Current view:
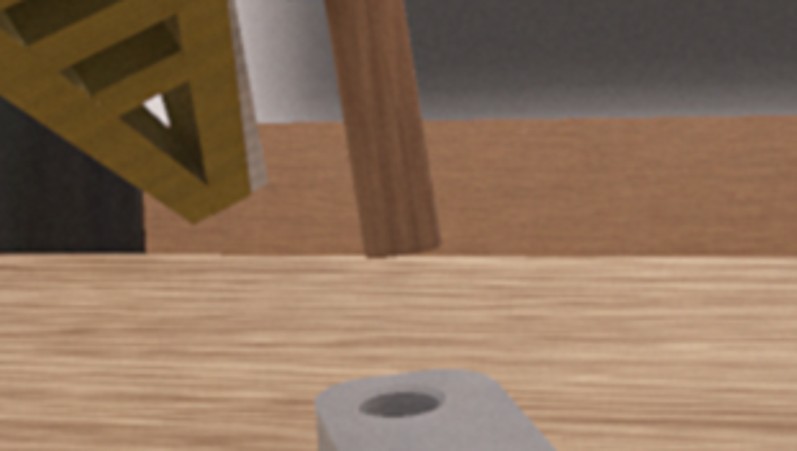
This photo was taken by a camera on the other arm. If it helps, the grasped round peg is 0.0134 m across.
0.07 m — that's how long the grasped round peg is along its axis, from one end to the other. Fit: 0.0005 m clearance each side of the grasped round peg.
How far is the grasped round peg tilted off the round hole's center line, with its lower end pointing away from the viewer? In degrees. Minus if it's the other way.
-8
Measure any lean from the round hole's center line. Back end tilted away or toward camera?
away
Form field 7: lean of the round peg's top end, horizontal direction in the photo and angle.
Left, 6°
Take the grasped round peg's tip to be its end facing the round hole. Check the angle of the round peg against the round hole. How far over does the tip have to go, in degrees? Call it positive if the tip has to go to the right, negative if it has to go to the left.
-6°
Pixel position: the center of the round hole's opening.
[399, 400]
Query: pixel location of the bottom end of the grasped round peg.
[403, 251]
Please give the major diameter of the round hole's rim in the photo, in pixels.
81
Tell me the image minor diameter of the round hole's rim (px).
28
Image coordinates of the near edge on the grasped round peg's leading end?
[403, 255]
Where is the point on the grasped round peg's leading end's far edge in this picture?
[404, 246]
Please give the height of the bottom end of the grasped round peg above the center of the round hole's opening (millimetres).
27.0
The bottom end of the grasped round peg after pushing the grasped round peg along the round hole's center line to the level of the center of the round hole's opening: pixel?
[411, 400]
